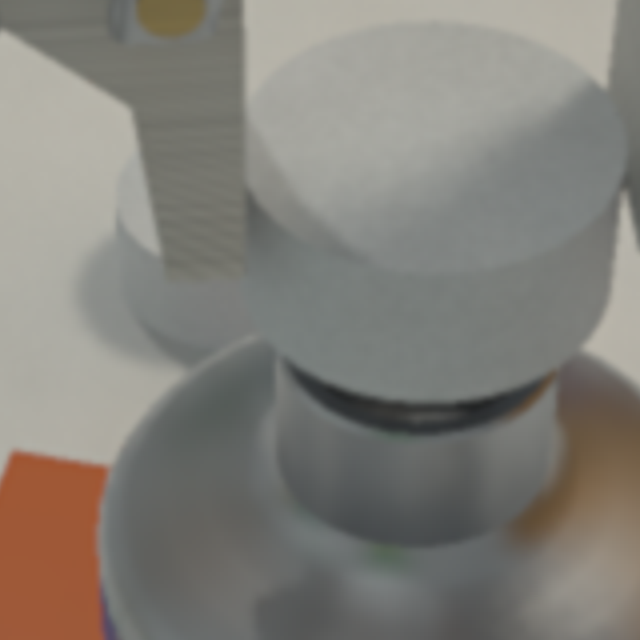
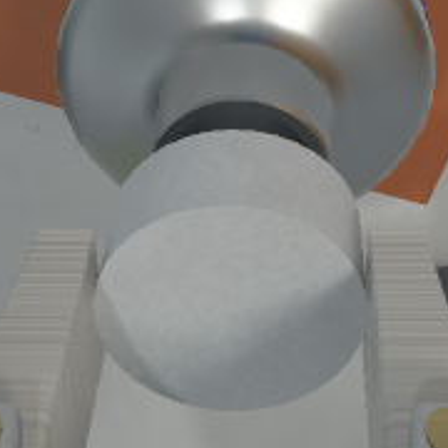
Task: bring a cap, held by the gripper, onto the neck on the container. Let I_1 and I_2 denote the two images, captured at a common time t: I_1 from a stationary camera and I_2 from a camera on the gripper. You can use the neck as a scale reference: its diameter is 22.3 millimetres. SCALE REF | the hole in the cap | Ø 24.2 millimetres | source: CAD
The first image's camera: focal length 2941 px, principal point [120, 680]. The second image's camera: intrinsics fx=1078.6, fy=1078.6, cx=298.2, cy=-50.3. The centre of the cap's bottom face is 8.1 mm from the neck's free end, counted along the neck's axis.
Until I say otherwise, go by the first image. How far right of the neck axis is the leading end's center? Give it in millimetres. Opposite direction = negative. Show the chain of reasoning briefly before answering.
Leading end at [424, 273], neck at [418, 338]
Gap along the axis ≈ 8.1 mm
Pushed straight on, it lands at [420, 351]
Its miss has a component of 3.2 px right
Scale that way ≈ 12.89 px/mm
Offset = 3.2 / 12.89 = 0.2 mm
Answer: +0.2
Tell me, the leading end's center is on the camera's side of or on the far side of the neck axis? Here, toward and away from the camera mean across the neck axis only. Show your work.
The first image: leading end at [424, 273], neck at [418, 338]
The second image: leading end at [236, 230], neck at [239, 175]
Let g be the gap along the axis, d the offset away from the first image's camera, and s the offset to the right in the first image
s ≈ 0.2 mm
In the first image it looks 4.9 mm out along the axis: 0.73 g + 0.68 d = 4.9
In the second image it looks 6.1 mm out along the axis: 0.61 g - 0.79 d + 0.06 s = 6.1
Solving: g = 8.1 mm, d = -1.5 mm
Answer: camera's side
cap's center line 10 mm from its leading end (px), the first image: [429, 171]
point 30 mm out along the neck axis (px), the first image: [434, 25]
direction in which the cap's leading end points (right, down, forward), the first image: [0.04, 0.64, 0.77]
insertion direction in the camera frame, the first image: [0.04, 0.64, 0.76]
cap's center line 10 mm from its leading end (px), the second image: [232, 294]
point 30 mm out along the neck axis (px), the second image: [225, 373]
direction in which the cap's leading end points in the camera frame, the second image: [0.00, -0.44, 0.90]
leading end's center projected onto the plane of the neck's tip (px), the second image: [239, 185]
